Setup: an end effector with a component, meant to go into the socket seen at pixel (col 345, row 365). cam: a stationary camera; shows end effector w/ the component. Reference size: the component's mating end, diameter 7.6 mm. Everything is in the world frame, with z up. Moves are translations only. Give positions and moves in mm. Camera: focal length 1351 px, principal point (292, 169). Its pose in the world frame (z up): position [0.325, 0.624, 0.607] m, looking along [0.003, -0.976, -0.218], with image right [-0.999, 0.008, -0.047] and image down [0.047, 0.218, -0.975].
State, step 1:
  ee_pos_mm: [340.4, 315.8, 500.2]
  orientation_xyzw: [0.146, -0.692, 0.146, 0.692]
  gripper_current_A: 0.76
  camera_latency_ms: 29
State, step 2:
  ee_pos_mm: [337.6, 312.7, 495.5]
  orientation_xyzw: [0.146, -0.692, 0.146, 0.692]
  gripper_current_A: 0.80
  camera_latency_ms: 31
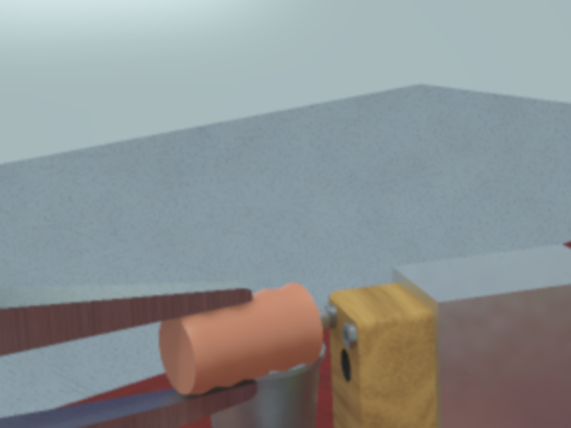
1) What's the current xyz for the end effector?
[337.6, 312.7, 495.5]
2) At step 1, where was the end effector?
[340.4, 315.8, 500.2]
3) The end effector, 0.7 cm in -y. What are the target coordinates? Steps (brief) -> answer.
Now at [337.6, 312.7, 495.5]
Move by [0.0, -7.0, 0.0]
x: 337.6 + 0.0 = 337.6
y: 312.7 - 7.0 = 305.7
z: 495.5 + 0.0 = 495.5
=> [337.6, 305.7, 495.5]
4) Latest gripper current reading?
0.80 A
